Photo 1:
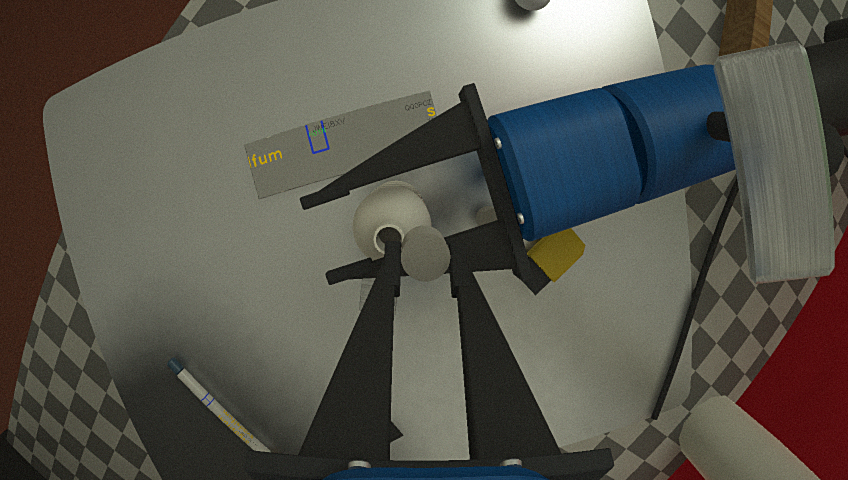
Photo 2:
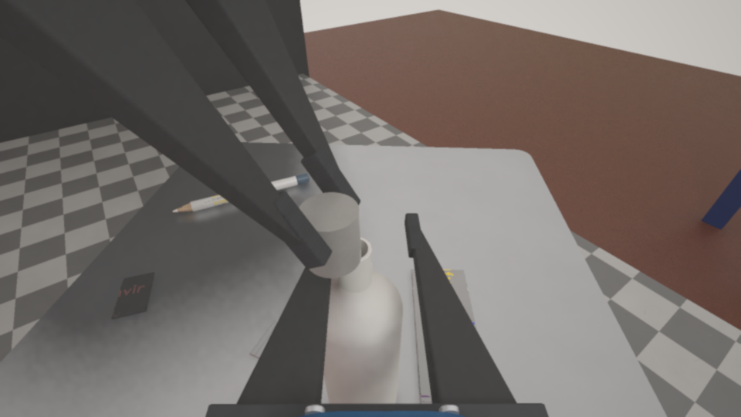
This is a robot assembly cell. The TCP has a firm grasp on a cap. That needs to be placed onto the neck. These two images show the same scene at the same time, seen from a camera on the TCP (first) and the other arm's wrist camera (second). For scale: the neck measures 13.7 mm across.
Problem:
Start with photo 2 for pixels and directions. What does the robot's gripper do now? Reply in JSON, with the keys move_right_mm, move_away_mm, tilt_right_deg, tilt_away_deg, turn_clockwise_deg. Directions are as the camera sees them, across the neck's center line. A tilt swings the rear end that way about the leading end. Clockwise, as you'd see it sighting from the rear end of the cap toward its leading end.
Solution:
{"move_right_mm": 7.1, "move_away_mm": 12.8, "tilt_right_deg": 0, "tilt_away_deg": 0, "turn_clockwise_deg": 0}

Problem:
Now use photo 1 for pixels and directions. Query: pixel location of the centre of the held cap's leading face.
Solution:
(423,247)

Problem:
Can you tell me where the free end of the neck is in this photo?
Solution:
(388,239)

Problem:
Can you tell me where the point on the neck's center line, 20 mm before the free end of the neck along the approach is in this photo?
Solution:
(386,248)

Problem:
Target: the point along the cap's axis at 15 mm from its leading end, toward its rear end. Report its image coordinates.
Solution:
(425,254)

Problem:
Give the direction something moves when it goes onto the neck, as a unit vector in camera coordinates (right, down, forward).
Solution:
[-0.04, -0.18, 0.98]

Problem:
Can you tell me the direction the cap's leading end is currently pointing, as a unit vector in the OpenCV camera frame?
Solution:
[-0.04, -0.18, 0.98]

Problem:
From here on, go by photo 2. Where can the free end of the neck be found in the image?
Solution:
(353,248)

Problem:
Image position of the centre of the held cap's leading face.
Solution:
(333,257)

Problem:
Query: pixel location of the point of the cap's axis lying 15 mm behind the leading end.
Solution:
(329,223)

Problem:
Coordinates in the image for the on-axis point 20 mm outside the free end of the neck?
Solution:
(350,207)

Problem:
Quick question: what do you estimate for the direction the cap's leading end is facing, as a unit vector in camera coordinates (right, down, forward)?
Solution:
[0.01, 0.77, 0.64]

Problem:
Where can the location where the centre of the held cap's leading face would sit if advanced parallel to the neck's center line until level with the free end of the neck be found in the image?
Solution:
(336,276)

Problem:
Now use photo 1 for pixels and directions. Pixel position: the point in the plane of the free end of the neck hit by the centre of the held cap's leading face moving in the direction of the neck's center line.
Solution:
(422,242)

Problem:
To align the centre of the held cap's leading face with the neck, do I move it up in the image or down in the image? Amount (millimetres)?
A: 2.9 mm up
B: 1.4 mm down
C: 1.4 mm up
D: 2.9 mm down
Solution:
C

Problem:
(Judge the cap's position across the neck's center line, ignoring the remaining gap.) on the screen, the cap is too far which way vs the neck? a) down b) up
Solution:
a
